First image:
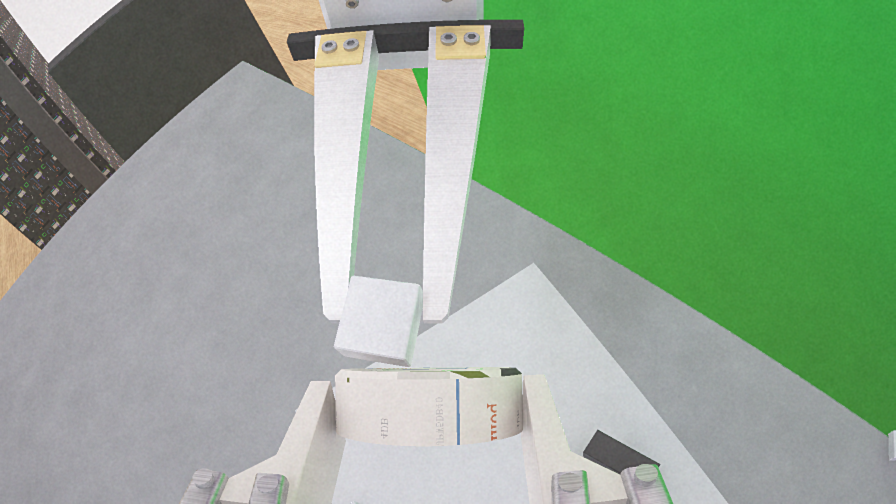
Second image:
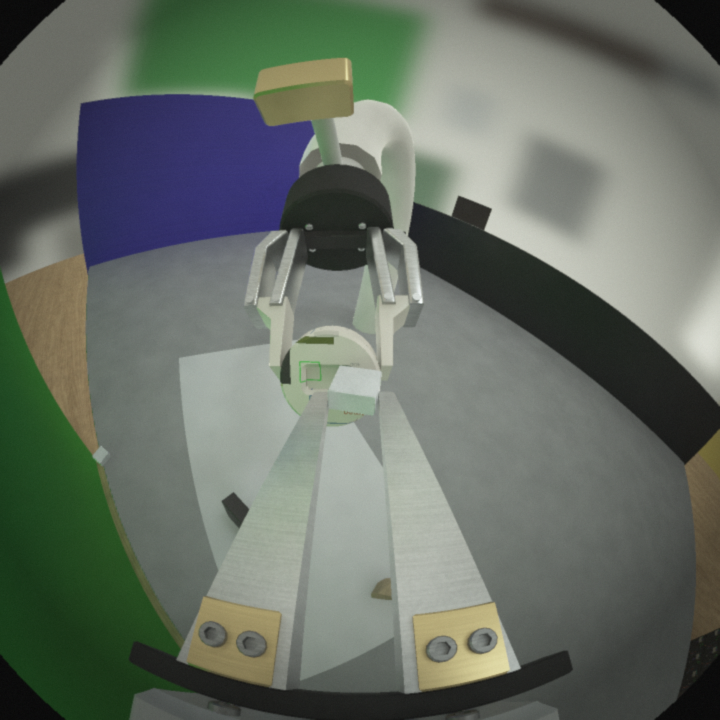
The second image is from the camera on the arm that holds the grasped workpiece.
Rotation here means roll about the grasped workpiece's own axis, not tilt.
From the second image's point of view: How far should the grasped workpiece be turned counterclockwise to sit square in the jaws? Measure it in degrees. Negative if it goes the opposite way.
3
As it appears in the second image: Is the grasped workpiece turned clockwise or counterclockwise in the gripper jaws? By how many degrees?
3° clockwise
